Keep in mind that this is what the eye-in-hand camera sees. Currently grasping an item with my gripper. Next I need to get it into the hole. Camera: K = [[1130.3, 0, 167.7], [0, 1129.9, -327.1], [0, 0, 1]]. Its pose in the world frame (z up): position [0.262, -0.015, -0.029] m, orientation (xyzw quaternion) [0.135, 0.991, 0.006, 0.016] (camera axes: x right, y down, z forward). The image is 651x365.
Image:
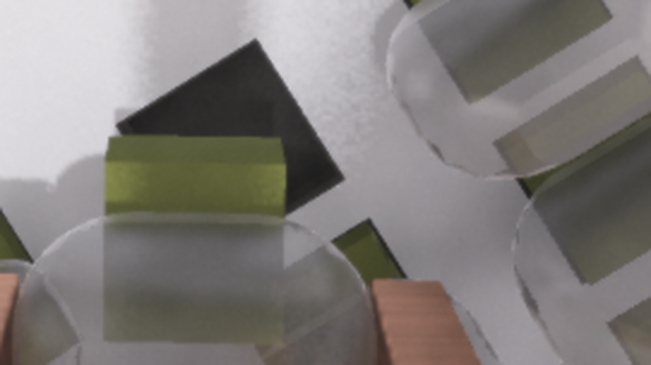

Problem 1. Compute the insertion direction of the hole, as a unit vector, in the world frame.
[0.00, 0.00, -1.00]
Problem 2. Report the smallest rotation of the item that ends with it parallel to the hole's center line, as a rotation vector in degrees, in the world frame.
[0, 0, 0]
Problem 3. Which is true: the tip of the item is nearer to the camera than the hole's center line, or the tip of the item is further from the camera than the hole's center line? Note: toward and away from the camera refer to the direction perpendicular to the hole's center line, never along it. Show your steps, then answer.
Tip at (194, 217), hole at (230, 152)
Gap along the axis ≈ 18.4 mm
Pushed straight in, it lands at (194, 166)
Its miss has a component of 13.9 px further from the camera
Scale that way ≈ 5.52 px/mm
Offset = 13.9 / 5.52 = 2.5 mm
=> Further
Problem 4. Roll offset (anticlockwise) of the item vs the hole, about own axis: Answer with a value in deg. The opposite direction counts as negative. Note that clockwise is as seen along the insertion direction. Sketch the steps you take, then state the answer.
Across its tip, its midline runs from (113, 216) to (275, 218)
Matched to the hole, that would run from (126, 259) to (262, 175)
So it's rolled about 32° clockwise
=> -32
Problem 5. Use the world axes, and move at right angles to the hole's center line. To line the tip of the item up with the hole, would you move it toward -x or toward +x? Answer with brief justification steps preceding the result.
Move to the right ≈ 6.4 mm, along [-0.97, 0.25, 0.00]
Move further from the camera ≈ -2.5 mm, along [0.25, 0.97, 0.00]
x: 6.4 × -0.97 + -2.5 × 0.25 = -6.8 mm
=> -x
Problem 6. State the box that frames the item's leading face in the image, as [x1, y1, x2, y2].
[113, 135, 275, 299]
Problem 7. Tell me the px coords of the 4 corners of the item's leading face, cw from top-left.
(113, 135), (275, 138), (274, 299), (113, 296)
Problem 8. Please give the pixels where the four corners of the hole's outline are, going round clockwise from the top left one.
(122, 126), (254, 45), (338, 177), (205, 258)
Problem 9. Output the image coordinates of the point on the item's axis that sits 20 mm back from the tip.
(194, 285)
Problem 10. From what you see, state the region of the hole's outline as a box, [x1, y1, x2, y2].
[122, 45, 338, 258]
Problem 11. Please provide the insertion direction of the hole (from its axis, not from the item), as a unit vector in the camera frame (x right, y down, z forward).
[0.03, -0.02, 1.00]
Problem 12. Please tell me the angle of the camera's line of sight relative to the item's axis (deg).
26
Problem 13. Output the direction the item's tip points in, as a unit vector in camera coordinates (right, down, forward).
[0.03, -0.01, 1.00]
